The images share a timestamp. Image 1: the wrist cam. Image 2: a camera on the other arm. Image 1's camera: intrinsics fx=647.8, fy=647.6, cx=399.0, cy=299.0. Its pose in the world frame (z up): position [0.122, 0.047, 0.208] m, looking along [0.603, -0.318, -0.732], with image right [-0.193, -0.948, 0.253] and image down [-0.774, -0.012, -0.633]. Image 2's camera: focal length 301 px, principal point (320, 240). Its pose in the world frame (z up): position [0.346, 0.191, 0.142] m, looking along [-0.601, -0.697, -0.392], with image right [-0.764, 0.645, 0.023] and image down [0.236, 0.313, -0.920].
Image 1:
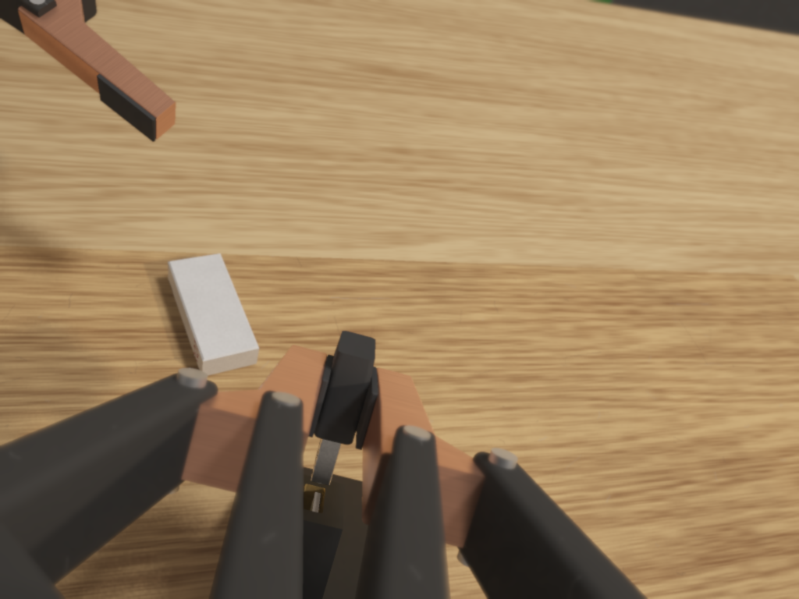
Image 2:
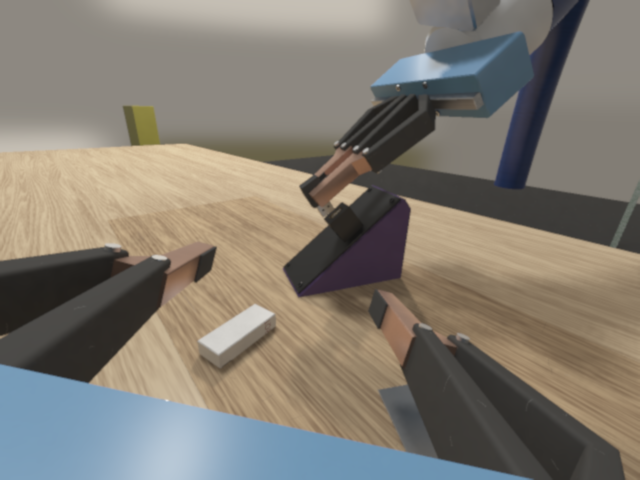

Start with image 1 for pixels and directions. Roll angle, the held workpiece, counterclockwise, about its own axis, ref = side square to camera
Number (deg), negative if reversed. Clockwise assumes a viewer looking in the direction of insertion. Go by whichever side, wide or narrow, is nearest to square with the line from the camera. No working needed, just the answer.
3
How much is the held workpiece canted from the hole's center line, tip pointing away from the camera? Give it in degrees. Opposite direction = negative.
6
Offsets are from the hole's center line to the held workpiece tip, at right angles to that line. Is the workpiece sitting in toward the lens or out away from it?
out
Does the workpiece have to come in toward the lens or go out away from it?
in
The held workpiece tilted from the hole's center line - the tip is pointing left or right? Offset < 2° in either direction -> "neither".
neither
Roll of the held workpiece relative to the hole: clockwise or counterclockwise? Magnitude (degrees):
1° clockwise
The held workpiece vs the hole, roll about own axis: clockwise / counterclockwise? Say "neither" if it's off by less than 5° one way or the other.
neither
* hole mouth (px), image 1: (313, 497)
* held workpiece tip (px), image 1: (322, 470)
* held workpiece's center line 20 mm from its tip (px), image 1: (343, 394)
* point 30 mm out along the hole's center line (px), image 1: (348, 376)
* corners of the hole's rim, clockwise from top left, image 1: (305, 483), (325, 488), (322, 513), (300, 508)
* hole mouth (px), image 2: (335, 212)
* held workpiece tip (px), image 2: (328, 212)
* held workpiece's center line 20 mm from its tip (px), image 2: (316, 193)
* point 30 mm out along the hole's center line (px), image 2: (314, 186)
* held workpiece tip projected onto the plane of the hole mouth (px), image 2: (331, 216)
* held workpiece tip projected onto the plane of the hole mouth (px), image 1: (317, 488)
